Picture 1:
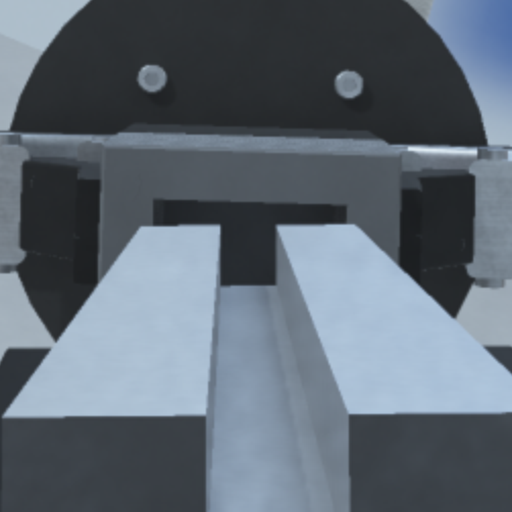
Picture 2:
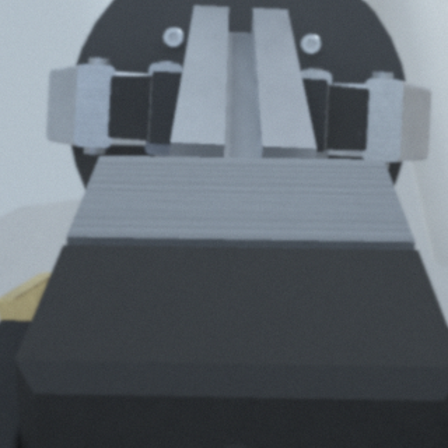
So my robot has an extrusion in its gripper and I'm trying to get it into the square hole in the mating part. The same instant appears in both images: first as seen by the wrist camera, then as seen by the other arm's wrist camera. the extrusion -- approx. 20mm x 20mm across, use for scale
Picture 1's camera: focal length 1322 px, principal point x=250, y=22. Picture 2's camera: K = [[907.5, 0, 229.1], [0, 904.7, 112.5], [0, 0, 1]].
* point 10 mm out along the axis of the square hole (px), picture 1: x=247, y=317
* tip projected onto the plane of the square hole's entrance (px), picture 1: x=248, y=295
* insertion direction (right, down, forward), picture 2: [-0.02, 0.32, -0.95]
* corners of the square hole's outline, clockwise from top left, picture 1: x=153, y=199, x=347, y=204, x=341, y=400, x=147, y=394
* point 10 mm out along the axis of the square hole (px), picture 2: x=240, y=243
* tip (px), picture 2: x=240, y=210
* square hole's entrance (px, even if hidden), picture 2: x=239, y=281
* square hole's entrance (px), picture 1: x=247, y=299
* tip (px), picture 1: x=248, y=333

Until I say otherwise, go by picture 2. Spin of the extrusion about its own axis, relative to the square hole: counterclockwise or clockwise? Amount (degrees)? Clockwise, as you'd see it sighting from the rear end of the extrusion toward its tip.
counterclockwise, 2°
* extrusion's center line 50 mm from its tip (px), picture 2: x=238, y=91
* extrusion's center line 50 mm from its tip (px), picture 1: x=261, y=490
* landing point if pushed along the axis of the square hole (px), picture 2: x=239, y=278

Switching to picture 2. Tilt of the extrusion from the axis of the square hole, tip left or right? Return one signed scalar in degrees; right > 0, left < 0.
+1

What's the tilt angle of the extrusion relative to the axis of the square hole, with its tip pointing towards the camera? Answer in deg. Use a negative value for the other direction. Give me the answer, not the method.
-2

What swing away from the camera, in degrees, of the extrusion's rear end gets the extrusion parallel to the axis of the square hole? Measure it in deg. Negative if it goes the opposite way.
+2

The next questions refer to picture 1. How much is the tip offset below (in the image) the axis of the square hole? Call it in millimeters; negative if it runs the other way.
-0.4
